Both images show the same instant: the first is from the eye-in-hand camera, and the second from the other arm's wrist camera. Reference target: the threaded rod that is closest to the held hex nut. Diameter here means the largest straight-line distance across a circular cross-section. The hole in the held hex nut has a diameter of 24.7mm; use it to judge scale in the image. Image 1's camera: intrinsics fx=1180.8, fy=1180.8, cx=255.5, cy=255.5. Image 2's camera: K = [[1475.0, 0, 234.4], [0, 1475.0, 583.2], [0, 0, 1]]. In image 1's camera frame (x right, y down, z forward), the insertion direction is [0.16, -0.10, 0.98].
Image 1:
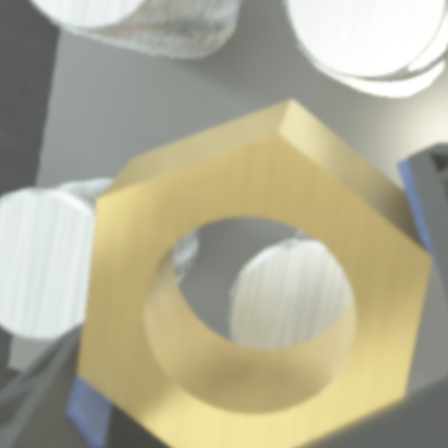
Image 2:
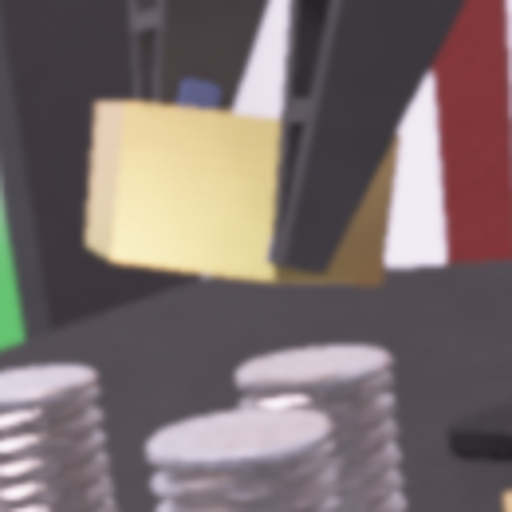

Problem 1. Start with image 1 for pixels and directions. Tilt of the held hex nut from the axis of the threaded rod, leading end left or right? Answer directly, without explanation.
Left

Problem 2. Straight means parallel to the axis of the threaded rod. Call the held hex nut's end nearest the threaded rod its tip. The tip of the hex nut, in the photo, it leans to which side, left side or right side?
left

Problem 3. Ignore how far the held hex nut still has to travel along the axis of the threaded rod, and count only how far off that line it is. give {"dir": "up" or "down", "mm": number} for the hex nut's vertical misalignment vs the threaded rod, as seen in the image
{"dir": "up", "mm": 10.0}

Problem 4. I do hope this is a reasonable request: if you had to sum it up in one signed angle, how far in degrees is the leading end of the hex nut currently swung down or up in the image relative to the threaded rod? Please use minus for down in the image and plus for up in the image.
+13°

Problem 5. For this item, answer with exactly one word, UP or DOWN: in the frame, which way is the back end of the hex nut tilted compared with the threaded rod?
DOWN
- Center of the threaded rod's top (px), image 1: [305, 320]
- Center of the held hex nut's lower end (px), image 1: [265, 262]
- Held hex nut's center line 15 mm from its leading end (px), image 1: [253, 302]
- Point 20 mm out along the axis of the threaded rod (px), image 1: [286, 343]
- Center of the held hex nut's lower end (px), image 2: [230, 265]
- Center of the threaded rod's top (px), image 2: [312, 361]
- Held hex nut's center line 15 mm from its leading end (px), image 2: [241, 157]
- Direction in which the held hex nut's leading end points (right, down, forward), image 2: [-0.11, 0.95, 0.28]
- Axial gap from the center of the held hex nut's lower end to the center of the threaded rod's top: 15.7 mm
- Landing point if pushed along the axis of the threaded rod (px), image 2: [243, 373]
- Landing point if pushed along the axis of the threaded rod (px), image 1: [282, 251]

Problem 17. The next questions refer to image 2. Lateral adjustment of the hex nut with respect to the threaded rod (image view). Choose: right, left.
Right

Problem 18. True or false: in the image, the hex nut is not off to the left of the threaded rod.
False
